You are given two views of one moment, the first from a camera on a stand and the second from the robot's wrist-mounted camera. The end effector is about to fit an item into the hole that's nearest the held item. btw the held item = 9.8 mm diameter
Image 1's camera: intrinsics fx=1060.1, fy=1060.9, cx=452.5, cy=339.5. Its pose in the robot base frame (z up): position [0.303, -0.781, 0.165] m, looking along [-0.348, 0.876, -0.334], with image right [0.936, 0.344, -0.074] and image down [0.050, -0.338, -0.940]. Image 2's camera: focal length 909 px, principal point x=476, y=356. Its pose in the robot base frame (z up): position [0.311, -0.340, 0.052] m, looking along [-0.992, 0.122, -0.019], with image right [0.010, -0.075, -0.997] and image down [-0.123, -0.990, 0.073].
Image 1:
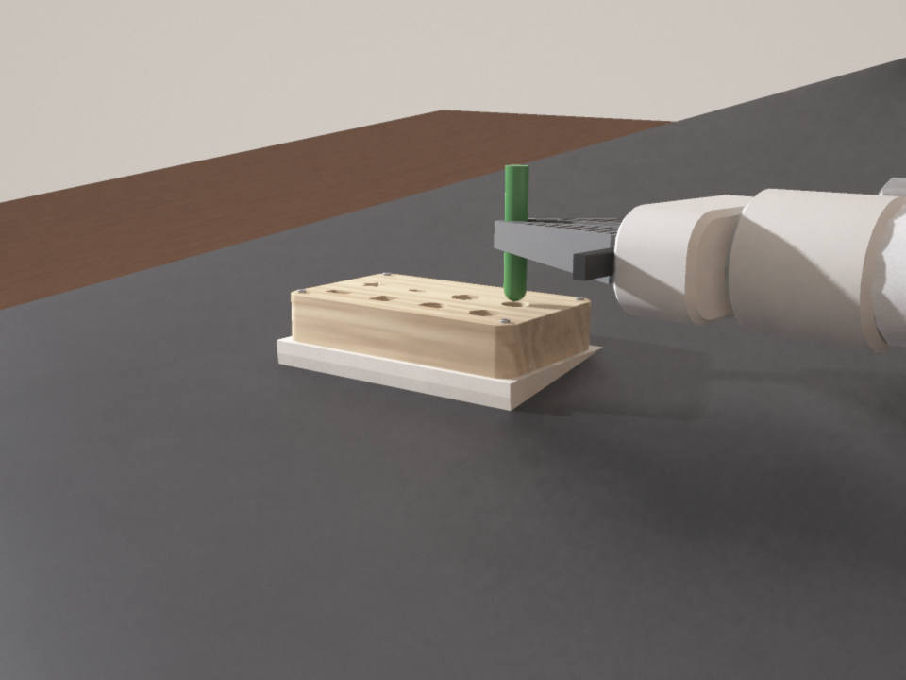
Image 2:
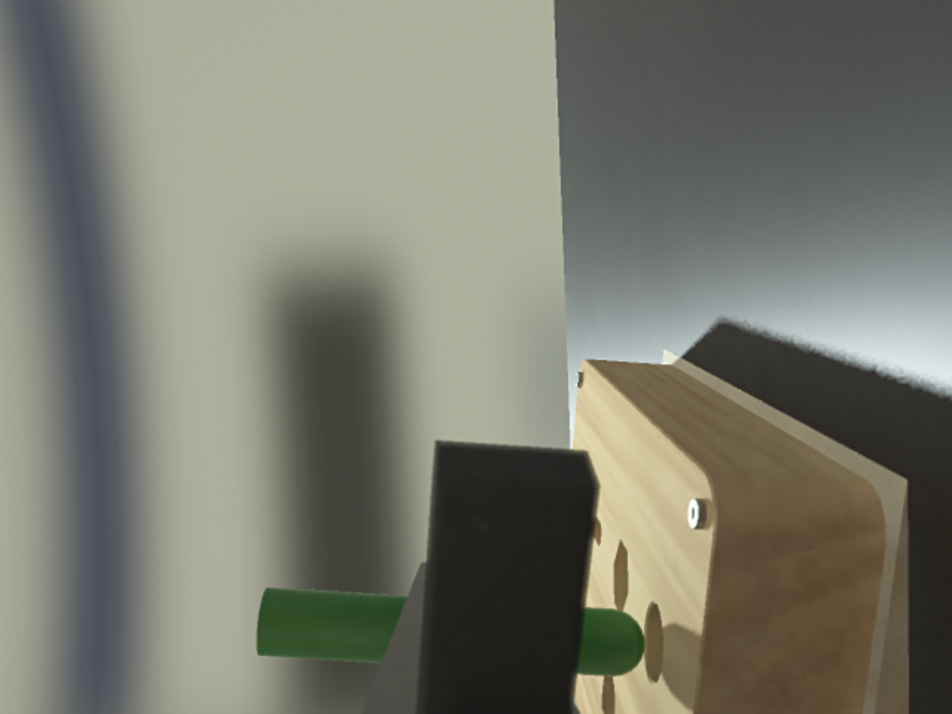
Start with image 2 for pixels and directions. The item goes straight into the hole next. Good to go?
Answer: Yes. It's lined up and straight, so guide it straight in.
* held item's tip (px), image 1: x=514, y=301
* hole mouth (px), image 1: x=515, y=304
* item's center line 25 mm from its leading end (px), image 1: x=516, y=242
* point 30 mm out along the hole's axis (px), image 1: x=516, y=234
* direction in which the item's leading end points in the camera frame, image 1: [0.00, 0.98, 0.22]
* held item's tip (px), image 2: x=643, y=644
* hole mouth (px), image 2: x=653, y=642
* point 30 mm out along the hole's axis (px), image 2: x=455, y=631
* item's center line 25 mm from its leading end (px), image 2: x=478, y=634
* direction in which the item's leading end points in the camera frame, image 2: [1.00, 0.07, 0.03]
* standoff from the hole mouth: 1.4 mm
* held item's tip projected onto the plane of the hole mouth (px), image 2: x=652, y=644
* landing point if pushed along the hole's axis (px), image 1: x=514, y=304
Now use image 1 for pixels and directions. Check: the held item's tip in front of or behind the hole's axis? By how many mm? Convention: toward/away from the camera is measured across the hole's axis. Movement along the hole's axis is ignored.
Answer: 0.3 mm in front
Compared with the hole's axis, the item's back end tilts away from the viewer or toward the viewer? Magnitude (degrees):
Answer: 0.2° away
